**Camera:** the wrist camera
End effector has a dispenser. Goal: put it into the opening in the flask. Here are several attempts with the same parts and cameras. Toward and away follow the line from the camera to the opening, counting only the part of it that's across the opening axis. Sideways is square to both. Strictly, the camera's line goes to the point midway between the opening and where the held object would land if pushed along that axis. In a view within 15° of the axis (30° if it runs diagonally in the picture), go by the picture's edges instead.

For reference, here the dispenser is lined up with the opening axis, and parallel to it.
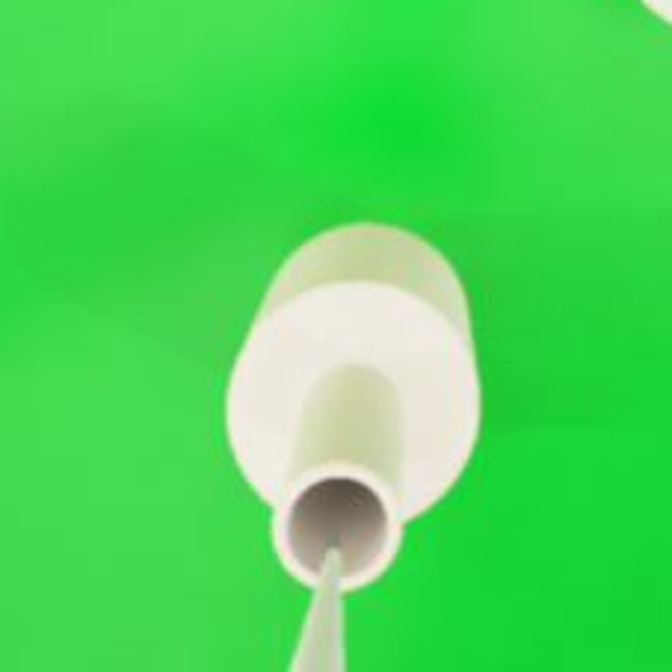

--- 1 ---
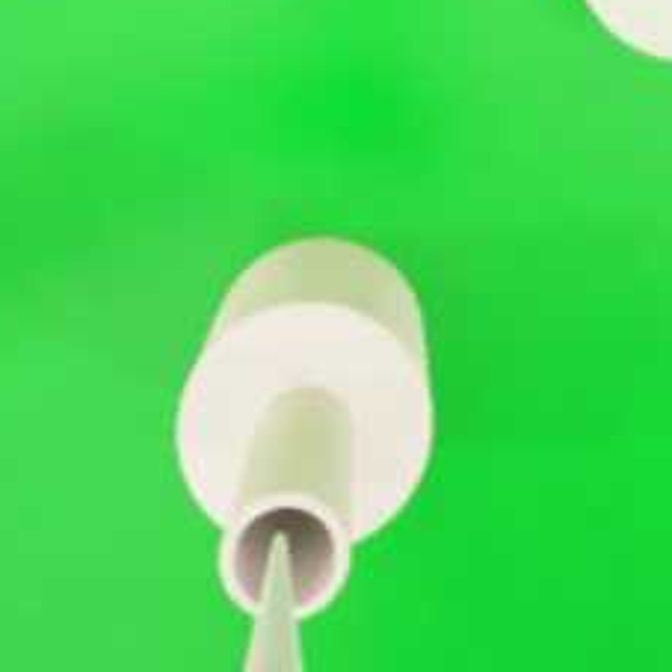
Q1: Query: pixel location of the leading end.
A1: (279, 539)
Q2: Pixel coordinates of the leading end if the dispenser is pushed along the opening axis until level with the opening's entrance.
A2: (284, 512)

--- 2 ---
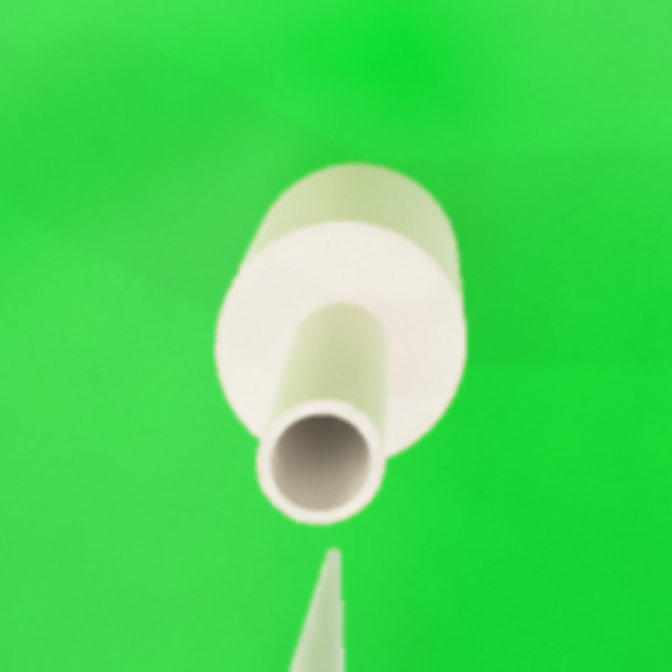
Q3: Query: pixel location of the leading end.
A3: (333, 554)
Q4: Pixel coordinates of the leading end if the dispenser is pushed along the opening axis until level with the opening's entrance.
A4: (338, 515)

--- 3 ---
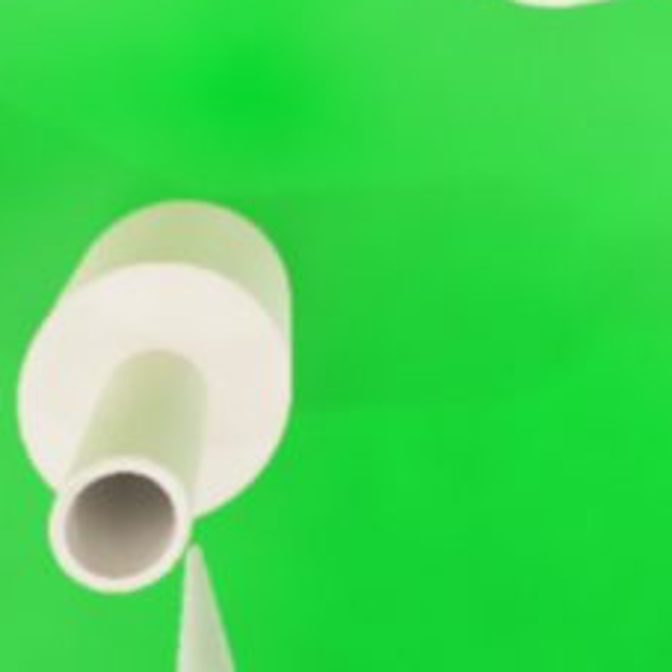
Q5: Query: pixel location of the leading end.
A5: (193, 551)
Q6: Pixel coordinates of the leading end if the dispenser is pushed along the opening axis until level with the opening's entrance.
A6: (195, 542)

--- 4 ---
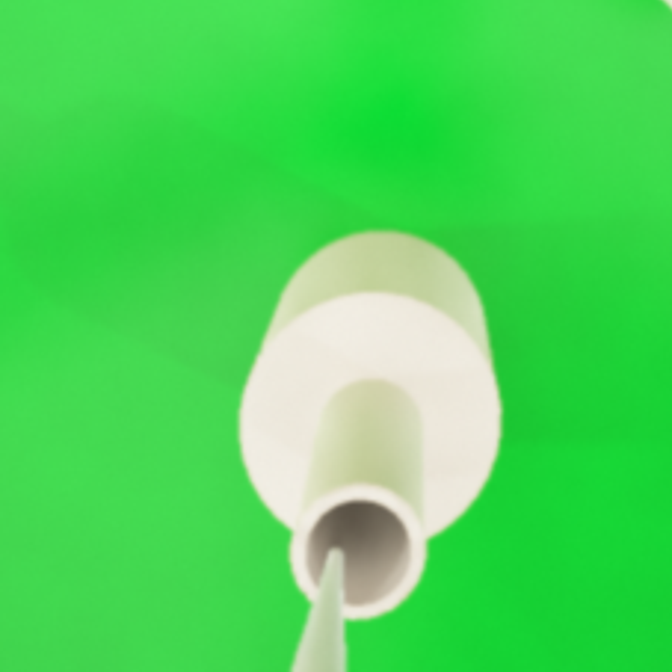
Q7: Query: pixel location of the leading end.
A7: (335, 554)
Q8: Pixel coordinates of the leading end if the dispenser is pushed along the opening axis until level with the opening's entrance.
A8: (335, 552)

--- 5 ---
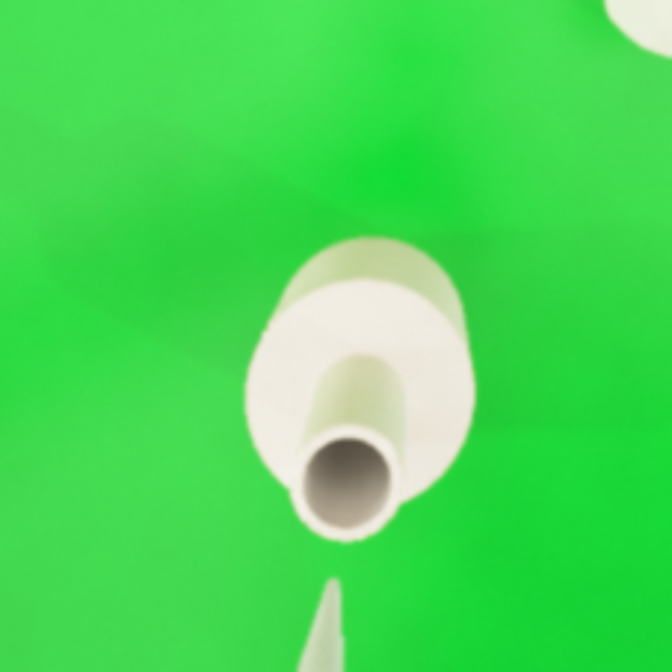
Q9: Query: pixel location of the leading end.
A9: (333, 585)
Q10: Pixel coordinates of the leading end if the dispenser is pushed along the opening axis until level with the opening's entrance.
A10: (347, 494)

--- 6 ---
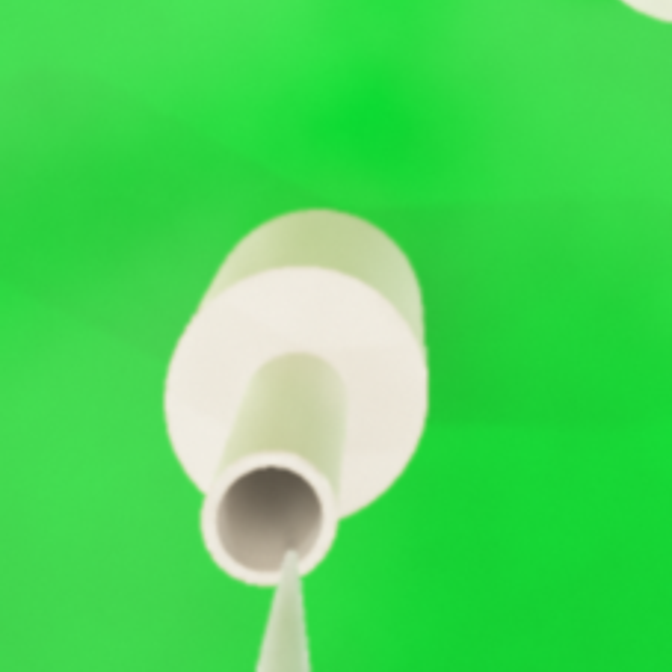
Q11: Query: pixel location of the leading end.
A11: (291, 556)
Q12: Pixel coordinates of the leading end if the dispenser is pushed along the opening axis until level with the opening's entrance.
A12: (292, 551)

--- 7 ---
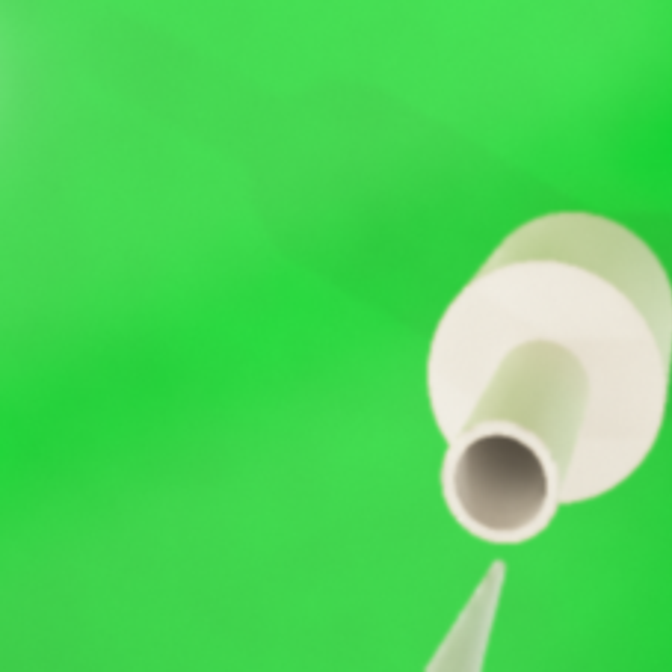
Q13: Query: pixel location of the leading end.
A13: (499, 566)
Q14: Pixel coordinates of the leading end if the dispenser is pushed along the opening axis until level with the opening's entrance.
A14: (523, 501)
